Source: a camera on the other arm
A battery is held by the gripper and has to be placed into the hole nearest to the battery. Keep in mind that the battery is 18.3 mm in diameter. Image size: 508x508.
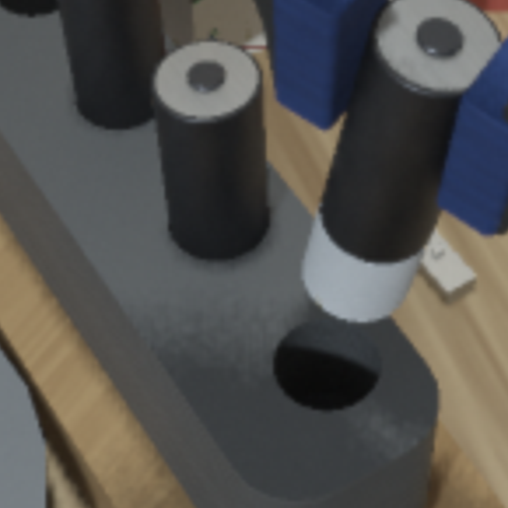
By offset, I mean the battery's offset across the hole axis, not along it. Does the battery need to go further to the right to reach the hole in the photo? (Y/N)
N
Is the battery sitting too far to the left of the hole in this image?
No
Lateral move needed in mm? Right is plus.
-5 mm
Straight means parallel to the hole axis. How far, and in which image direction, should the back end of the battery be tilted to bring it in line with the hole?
8° to the left
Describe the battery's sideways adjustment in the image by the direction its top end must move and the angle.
Left, 8°
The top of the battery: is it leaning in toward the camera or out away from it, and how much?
In toward the camera, 5 degrees
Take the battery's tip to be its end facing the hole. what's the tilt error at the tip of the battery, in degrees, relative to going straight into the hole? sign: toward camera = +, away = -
-5°
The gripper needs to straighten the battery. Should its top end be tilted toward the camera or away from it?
away
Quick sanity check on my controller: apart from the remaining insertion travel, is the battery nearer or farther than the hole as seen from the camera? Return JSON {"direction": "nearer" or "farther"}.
{"direction": "farther"}
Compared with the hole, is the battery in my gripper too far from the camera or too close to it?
It's too far from the camera.
